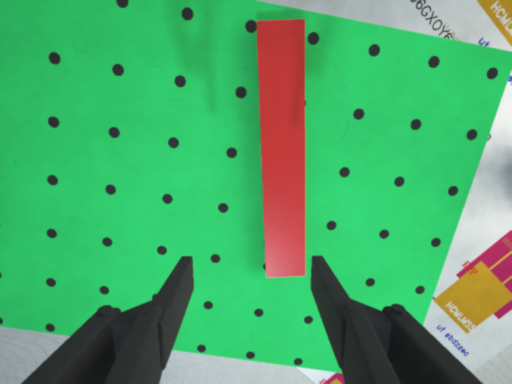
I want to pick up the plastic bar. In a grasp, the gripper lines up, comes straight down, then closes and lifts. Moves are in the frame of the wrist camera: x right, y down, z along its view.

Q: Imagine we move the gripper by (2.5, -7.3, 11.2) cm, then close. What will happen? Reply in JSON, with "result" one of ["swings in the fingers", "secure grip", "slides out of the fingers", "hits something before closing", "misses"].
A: {"result": "secure grip"}

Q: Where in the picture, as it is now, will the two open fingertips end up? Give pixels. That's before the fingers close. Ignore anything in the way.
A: (248, 156) and (314, 157)

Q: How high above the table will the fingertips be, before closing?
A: 0.9 cm

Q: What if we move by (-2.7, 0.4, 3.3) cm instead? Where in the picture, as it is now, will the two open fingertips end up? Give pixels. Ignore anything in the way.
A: (161, 264) and (257, 264)

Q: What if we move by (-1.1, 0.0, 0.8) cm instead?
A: (175, 268) and (287, 268)

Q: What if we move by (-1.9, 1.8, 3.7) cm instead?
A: (176, 285) and (270, 284)

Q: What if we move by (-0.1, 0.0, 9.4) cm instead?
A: (215, 241) and (288, 241)
